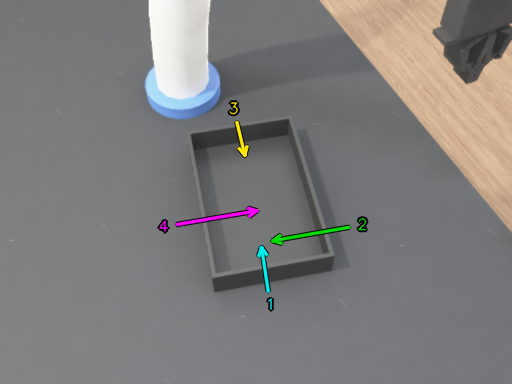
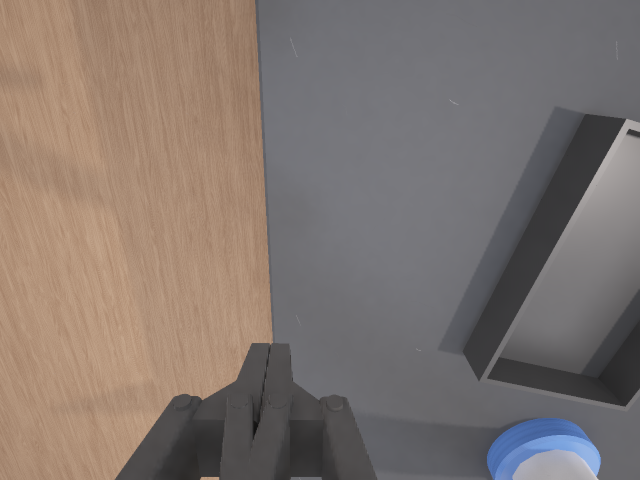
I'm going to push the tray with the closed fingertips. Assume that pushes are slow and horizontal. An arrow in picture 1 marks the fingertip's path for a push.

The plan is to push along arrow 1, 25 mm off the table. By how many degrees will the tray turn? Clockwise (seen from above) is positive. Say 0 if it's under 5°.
0
